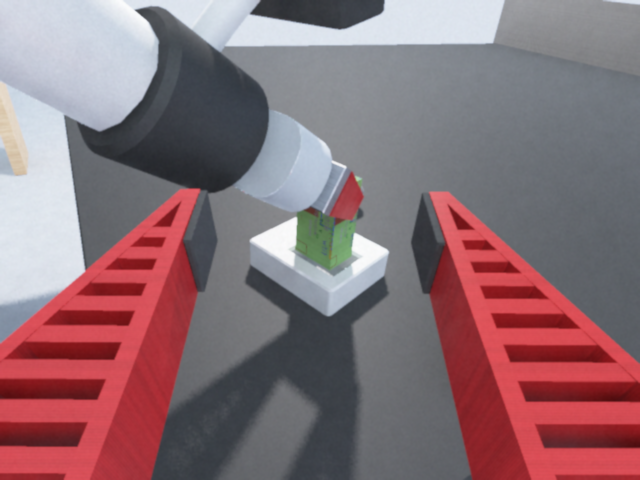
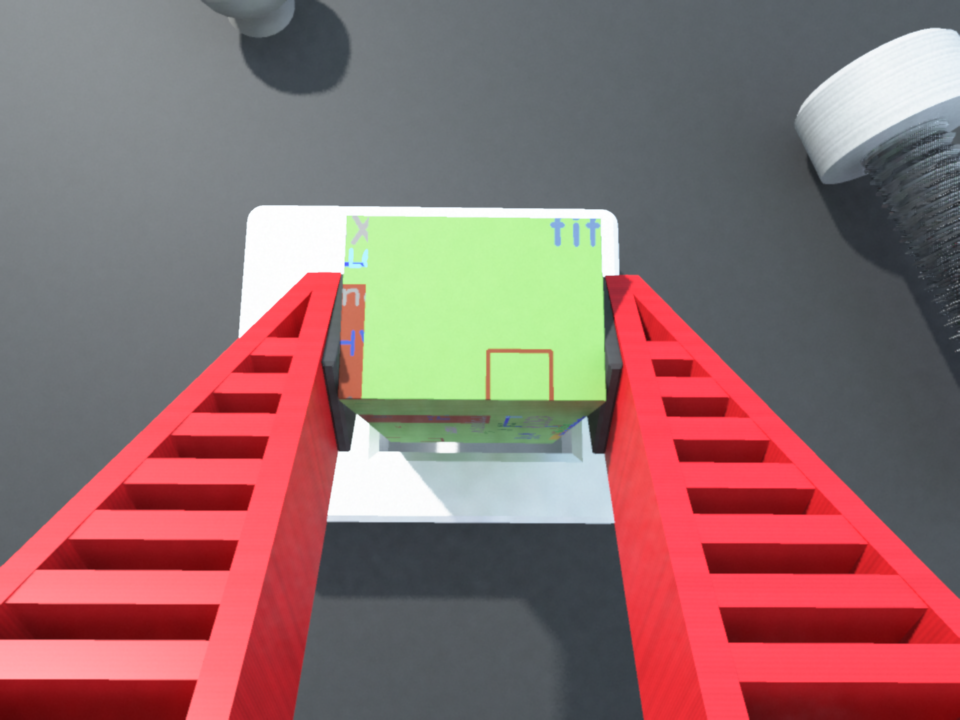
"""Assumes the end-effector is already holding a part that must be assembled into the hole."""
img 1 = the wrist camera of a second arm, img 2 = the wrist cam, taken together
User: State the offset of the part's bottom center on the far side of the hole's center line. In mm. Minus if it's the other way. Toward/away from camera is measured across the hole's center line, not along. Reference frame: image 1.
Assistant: -0.8
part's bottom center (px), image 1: [323, 253]
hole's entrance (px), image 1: [325, 252]
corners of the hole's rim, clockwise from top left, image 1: [290, 249], [319, 233], [360, 256], [332, 274]
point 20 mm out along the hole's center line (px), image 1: [327, 230]
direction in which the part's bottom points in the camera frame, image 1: [-0.07, 0.83, 0.55]
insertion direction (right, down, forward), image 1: [-0.07, 0.83, 0.55]
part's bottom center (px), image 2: [472, 385]
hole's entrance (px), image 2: [476, 377]
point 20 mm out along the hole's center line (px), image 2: [476, 359]
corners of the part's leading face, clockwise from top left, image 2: [394, 328], [550, 329], [552, 443], [391, 442]
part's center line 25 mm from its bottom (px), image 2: [472, 362]
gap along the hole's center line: 0.1 mm
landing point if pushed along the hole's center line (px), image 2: [472, 385]
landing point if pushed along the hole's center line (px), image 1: [323, 253]
